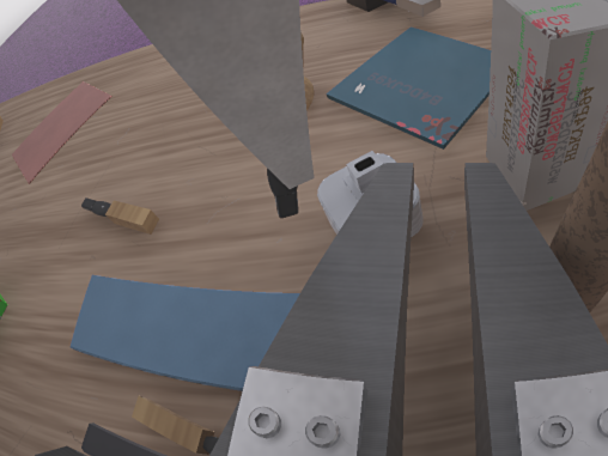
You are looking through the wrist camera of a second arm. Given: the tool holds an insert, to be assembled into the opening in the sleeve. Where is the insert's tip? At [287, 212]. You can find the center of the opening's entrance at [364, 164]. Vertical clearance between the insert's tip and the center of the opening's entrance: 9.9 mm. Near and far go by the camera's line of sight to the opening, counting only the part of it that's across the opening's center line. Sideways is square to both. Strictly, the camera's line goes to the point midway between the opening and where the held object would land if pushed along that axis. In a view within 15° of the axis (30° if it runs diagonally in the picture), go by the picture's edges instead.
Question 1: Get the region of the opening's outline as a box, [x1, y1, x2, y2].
[354, 156, 375, 171]
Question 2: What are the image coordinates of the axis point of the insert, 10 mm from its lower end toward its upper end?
[285, 188]
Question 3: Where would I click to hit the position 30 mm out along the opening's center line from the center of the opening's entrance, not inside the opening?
[342, 81]
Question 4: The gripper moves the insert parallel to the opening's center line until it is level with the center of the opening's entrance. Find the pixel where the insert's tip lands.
[300, 233]
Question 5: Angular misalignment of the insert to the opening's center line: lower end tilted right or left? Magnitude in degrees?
Left, 14°
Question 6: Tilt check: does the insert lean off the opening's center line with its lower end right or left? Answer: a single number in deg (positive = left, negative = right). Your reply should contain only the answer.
14
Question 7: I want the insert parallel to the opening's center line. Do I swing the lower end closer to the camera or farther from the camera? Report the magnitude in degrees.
Closer, 8°
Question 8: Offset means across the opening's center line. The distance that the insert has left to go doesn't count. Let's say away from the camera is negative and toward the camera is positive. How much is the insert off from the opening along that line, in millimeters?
+14.0 mm
